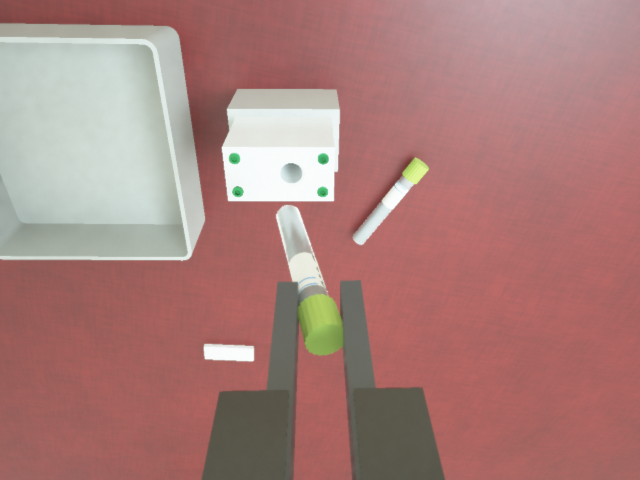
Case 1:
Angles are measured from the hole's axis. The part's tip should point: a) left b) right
b
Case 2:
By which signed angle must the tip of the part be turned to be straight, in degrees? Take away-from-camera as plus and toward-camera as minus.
-2°
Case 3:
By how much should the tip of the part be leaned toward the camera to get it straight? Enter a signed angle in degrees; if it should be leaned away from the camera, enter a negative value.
2°
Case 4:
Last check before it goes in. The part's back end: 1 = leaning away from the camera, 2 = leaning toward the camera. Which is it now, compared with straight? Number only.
2
